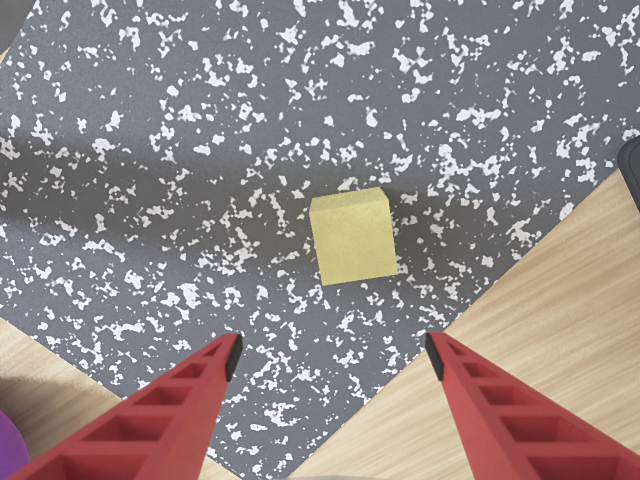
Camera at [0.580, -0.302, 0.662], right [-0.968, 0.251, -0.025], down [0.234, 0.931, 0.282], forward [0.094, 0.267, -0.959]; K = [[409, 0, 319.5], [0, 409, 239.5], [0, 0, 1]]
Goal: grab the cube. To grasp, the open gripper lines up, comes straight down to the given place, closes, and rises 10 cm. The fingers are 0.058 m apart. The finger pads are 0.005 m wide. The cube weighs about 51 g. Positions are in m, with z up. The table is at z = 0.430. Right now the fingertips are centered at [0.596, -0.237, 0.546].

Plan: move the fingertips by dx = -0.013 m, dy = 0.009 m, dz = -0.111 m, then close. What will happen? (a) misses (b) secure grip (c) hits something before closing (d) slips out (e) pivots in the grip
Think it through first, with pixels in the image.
Open fingertips: [307, 251] and [407, 249]
Their height above the table: 0.005 m
Way in: clear.
The fingers overlap it by 0.034 m from their tips.
Width at the pads: 0.039 m
Once gripped, the pads press on it about 5° from head-on.
Weight: about 51 g
Center of mass: [352, 233], 0.016 m horizontally from the middle of where it's gripped
The pads can hold that.
Answer: b
